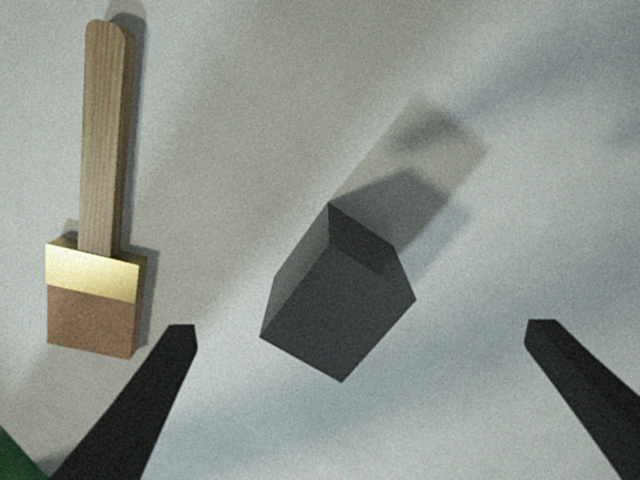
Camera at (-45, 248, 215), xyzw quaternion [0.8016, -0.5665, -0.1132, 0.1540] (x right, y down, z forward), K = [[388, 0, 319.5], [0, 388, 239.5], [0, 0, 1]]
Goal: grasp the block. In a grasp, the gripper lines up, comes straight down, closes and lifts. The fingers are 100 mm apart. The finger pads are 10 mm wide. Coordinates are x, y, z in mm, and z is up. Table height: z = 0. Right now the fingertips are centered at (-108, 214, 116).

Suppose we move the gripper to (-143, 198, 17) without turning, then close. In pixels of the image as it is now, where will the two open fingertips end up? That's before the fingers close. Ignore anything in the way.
(261, 288) and (434, 286)

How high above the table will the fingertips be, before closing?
17 mm

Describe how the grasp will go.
It's held firmly, and lifts cleanly.
